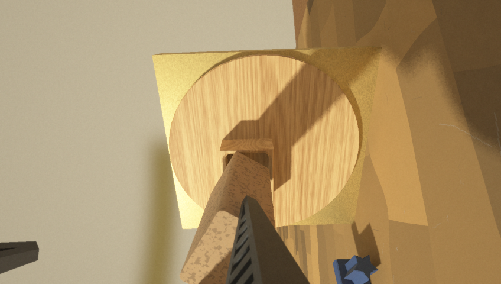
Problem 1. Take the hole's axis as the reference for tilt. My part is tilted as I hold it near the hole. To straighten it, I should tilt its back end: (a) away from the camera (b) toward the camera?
a
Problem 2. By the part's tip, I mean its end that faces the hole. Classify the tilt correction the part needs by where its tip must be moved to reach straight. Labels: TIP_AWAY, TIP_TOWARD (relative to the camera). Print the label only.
TIP_TOWARD
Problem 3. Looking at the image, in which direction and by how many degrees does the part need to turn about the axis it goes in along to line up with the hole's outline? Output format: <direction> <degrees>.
counterclockwise 31.5
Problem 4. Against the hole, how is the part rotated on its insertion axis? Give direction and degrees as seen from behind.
Clockwise 31.5°
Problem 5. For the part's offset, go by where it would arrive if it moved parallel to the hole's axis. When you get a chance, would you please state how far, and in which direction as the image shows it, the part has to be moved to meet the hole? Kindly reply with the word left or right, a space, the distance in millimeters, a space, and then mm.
right 6.7 mm
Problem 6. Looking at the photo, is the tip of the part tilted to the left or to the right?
To the right.
